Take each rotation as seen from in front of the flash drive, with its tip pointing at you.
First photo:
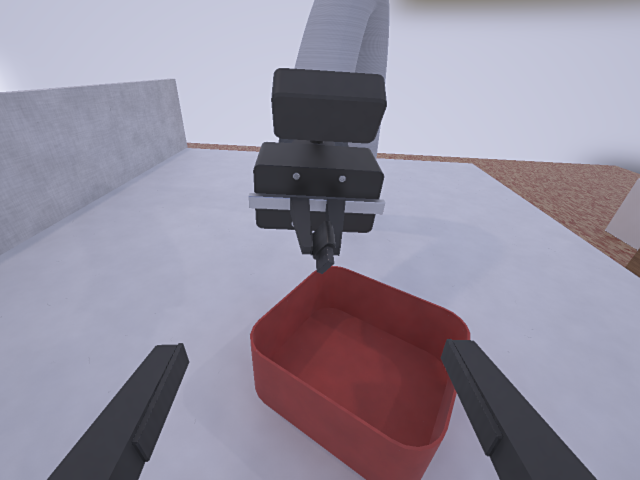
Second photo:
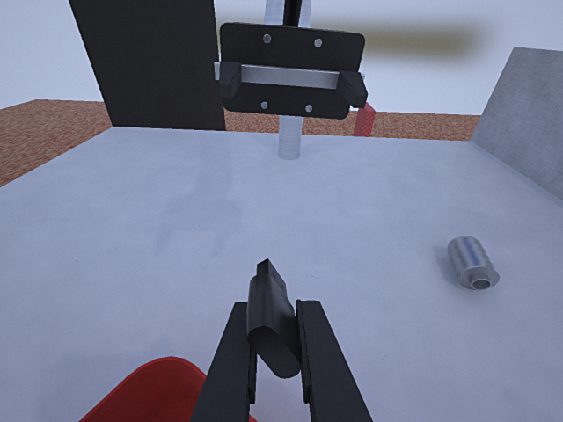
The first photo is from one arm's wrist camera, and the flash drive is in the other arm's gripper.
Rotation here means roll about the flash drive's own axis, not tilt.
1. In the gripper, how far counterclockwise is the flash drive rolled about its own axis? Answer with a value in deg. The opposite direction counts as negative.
-30
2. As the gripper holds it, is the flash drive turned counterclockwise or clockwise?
clockwise
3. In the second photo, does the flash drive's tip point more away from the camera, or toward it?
away
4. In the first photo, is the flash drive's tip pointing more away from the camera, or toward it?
toward
